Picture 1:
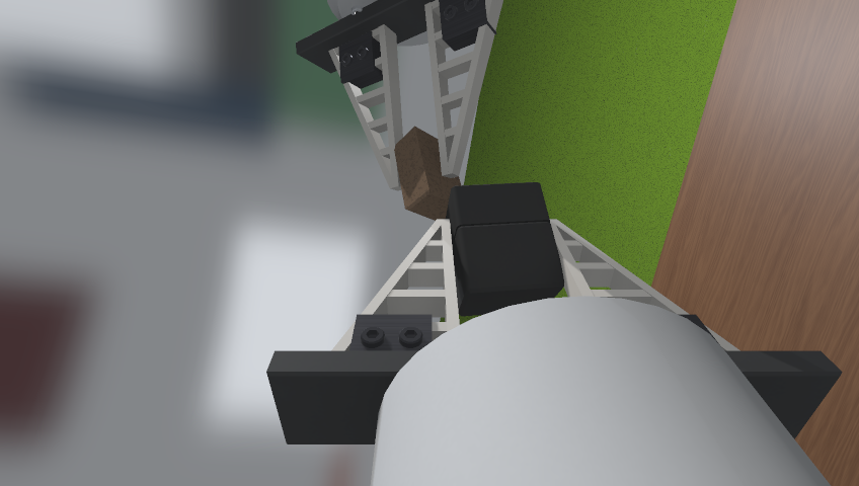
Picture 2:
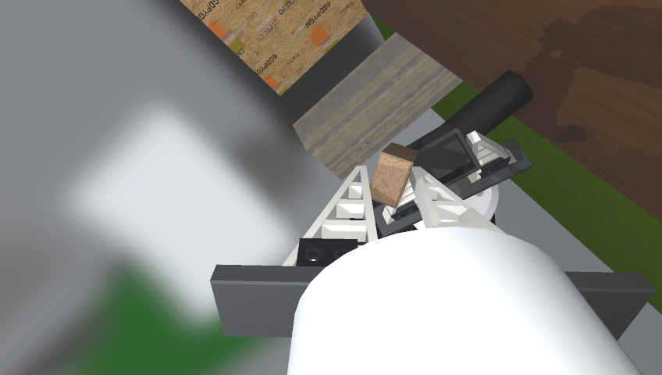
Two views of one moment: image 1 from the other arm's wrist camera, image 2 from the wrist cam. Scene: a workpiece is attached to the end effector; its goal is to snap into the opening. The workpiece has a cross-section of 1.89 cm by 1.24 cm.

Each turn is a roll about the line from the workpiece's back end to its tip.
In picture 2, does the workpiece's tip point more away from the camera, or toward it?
away

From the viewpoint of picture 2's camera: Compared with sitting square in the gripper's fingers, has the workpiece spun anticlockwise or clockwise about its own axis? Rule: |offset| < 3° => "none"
clockwise

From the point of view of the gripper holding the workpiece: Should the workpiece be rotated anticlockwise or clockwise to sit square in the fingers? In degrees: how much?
15.8° anticlockwise

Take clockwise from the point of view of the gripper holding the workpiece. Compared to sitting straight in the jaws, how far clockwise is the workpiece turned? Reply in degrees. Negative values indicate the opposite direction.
+15.8

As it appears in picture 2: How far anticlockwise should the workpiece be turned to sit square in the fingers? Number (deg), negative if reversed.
+15.8
